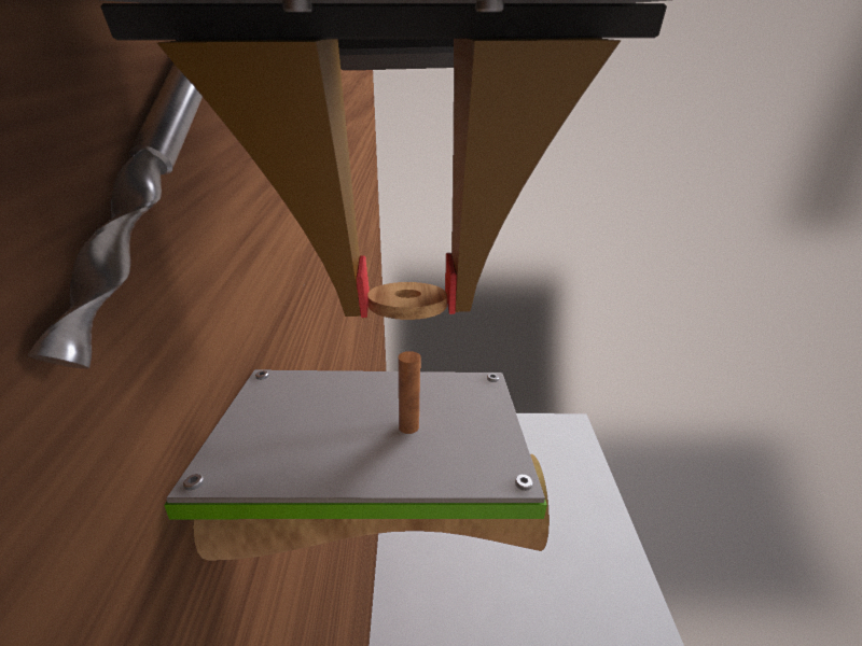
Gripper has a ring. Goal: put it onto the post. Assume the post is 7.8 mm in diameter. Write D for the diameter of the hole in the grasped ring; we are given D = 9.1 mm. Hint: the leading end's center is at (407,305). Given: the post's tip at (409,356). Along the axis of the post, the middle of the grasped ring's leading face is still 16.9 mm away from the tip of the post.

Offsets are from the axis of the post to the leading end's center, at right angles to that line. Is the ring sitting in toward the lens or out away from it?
out
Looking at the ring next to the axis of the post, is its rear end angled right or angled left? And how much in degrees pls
0°
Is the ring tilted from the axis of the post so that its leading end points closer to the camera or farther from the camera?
closer
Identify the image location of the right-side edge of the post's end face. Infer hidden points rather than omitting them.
(420,356)
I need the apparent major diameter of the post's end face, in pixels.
22
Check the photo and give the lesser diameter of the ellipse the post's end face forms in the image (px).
11
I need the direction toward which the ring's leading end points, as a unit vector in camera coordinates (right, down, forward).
[-0.02, 0.92, 0.39]
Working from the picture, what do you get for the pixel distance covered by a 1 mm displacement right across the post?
2.9
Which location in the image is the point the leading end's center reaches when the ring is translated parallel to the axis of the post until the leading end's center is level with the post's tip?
(407,348)
